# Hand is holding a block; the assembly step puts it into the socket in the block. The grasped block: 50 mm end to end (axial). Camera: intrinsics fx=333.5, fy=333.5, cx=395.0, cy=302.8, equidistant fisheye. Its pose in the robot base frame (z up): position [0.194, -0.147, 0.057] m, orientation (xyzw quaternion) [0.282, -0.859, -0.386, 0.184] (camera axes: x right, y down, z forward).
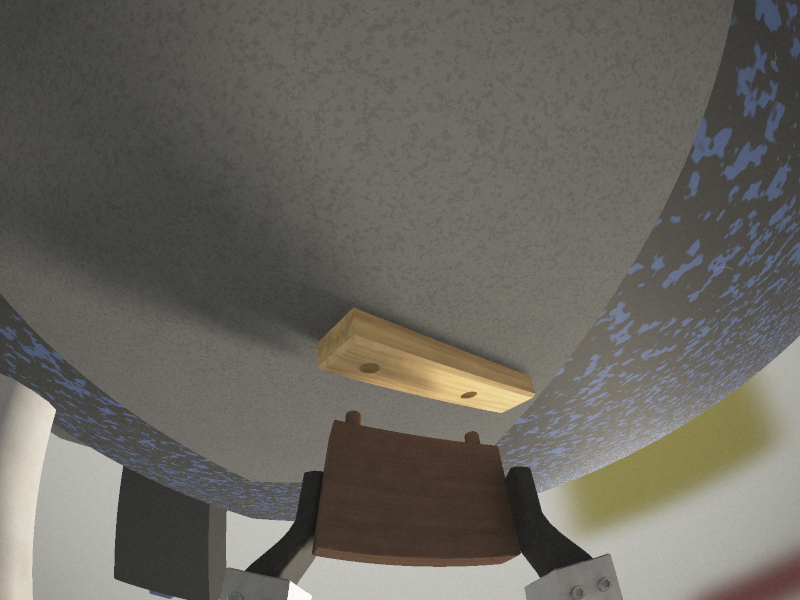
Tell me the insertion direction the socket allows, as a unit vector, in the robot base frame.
[0.00, 0.00, -1.00]
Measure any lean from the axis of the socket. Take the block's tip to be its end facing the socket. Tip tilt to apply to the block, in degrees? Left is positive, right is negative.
+3°
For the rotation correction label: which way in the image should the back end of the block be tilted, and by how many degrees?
Right, 3°
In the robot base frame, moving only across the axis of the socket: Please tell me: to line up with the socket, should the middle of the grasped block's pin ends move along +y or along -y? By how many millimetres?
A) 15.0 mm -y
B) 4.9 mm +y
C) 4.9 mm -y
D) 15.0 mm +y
A
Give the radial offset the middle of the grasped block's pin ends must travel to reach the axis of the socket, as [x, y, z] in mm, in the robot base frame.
[7.4, -15.0, 0.0]
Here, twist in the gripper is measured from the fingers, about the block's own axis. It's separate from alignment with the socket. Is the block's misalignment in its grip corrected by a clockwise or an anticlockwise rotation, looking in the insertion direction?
Anticlockwise
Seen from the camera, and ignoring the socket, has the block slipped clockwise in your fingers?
Yes
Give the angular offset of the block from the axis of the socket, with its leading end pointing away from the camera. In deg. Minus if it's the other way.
19
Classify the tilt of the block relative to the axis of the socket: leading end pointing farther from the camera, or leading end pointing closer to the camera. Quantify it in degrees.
19 deg farther
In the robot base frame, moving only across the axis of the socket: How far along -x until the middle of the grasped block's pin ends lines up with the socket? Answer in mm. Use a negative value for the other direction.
-7.4
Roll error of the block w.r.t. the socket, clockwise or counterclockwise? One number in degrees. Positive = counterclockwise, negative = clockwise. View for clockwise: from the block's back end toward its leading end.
21
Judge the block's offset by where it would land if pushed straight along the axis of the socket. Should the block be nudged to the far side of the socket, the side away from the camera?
No
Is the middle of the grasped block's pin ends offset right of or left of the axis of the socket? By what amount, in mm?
5.6 mm left
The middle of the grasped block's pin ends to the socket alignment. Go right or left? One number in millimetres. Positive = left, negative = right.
-5.6
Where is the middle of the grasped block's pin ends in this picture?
(415,426)
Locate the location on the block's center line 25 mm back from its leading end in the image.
(418,487)
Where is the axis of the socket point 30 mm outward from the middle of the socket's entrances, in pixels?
(439,473)
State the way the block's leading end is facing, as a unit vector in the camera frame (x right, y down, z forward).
[0.00, -0.53, 0.85]
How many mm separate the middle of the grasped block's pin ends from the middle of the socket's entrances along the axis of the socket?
8.8 mm
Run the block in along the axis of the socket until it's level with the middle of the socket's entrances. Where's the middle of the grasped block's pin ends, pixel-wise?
(412,403)
